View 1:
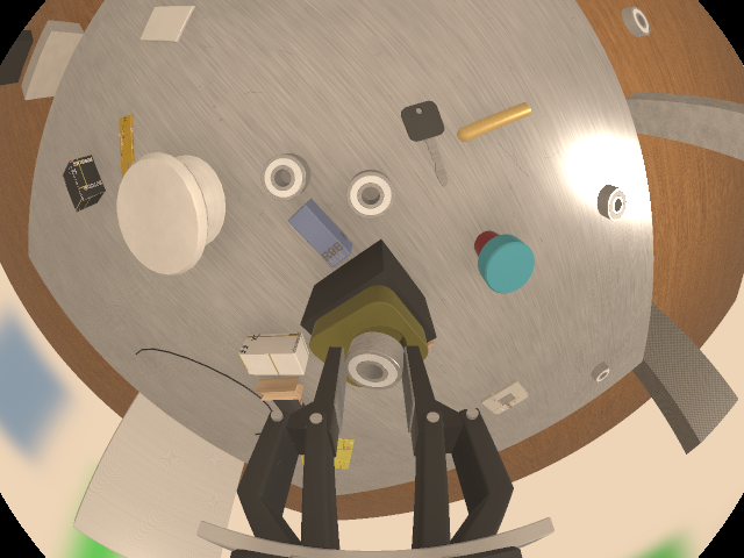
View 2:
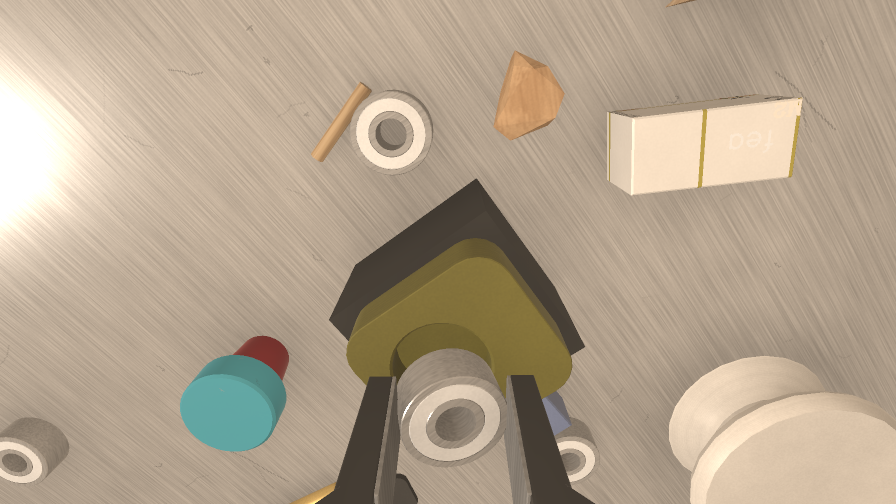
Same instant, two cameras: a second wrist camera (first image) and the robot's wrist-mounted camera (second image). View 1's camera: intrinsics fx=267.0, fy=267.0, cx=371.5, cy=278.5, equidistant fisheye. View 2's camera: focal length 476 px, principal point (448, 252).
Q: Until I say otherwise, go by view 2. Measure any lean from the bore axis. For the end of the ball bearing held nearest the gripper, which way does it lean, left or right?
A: right
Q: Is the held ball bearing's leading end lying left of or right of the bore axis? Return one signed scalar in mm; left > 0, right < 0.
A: -1.1
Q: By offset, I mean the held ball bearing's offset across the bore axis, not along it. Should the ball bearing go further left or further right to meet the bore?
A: left
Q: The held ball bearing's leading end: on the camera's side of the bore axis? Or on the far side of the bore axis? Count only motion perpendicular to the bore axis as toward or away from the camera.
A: Far side
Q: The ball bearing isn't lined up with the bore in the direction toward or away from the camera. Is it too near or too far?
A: Too far
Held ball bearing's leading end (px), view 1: (377, 353)
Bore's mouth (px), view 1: (378, 348)
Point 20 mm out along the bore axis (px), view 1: (379, 375)
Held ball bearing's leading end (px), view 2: (445, 392)
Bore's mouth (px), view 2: (442, 369)
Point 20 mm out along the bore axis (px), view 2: (441, 413)
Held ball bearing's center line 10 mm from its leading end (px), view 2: (453, 415)
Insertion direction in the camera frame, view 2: [0.00, -0.35, 0.94]
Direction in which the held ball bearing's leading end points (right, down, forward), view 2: [-0.20, -0.34, 0.92]
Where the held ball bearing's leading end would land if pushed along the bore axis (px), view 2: (445, 377)
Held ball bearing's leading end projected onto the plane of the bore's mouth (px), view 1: (377, 344)
